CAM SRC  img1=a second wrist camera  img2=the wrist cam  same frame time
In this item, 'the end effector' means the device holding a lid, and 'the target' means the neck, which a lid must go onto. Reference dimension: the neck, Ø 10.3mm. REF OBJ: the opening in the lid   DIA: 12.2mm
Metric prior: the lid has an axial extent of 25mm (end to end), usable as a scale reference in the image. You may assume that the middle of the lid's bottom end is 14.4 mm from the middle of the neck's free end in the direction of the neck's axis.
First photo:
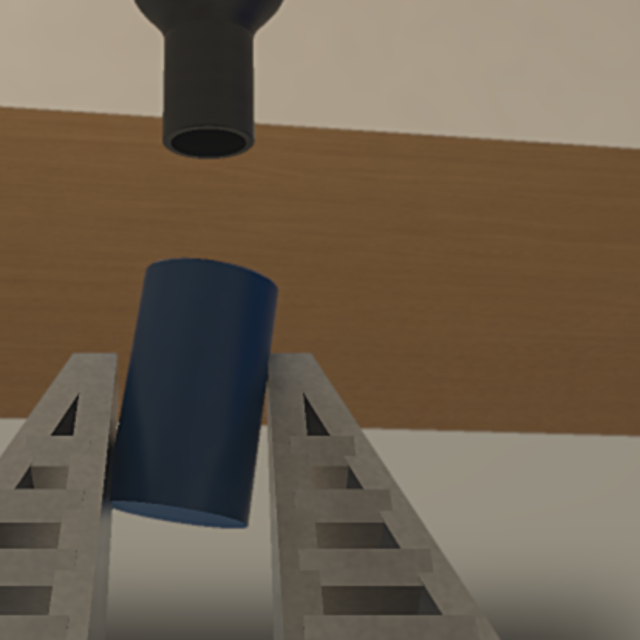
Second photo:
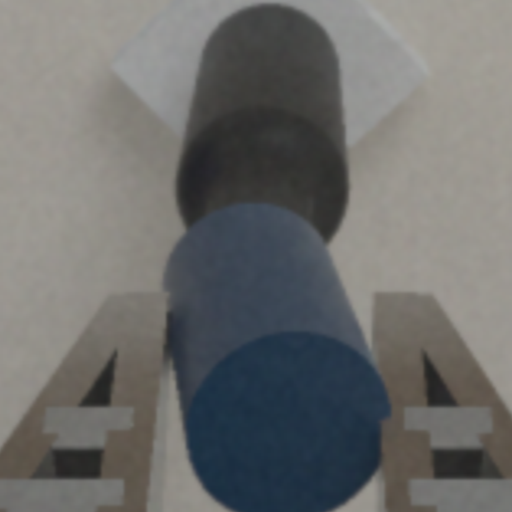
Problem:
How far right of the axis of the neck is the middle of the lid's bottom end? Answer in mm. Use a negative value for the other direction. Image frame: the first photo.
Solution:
0.4
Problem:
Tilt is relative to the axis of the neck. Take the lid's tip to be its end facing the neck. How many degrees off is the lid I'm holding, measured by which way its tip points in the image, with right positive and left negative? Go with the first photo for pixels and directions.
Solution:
8°
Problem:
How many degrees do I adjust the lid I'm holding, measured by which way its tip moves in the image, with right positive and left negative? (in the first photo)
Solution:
-8°
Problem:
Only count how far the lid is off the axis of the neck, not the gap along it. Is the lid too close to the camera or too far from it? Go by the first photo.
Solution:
Too far
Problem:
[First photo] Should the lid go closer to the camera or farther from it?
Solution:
Closer
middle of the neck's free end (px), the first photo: (208, 143)
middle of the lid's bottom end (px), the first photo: (212, 279)
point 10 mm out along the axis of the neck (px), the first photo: (208, 229)
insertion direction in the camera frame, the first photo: [0.00, -0.91, 0.41]
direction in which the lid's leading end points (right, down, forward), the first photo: [0.15, -0.90, 0.42]
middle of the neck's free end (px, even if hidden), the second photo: (257, 262)
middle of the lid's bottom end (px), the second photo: (248, 284)
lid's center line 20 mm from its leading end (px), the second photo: (280, 396)
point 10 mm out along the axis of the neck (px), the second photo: (254, 306)
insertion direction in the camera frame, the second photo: [0.00, -0.20, 0.98]
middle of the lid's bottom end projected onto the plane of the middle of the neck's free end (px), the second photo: (253, 222)
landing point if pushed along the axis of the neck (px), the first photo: (212, 156)
